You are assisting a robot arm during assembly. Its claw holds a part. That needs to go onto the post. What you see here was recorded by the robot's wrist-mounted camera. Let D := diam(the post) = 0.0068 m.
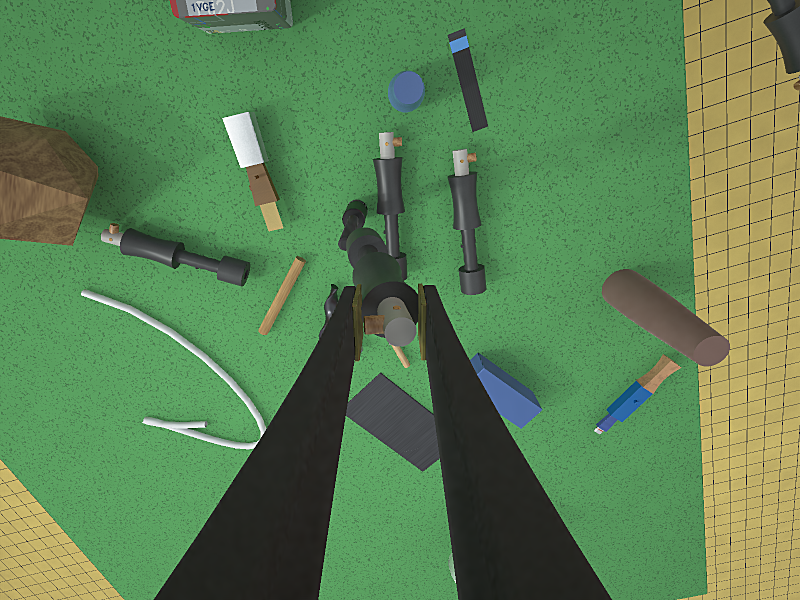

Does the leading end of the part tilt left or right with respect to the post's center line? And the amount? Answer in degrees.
8 degrees left

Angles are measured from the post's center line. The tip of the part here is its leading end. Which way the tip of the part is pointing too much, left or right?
It points too much to the left.

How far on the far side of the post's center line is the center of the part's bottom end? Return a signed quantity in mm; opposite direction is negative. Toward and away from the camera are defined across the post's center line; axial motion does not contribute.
-3

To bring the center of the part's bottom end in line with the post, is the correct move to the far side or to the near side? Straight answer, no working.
far side

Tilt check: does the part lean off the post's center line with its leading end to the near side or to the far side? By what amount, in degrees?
4 degrees to the far side

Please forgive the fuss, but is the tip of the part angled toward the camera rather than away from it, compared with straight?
No

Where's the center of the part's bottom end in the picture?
(364, 245)

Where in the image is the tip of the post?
(344, 244)

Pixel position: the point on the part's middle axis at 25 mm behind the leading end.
(370, 260)

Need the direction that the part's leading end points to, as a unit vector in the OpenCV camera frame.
[-0.16, -0.36, 0.92]

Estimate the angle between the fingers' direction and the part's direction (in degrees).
10

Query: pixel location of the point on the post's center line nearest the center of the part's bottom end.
(344, 245)

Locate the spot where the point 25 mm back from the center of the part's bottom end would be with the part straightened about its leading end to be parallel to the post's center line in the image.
(361, 261)

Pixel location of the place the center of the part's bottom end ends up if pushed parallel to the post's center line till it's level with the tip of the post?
(364, 244)

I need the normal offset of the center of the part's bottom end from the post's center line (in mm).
10
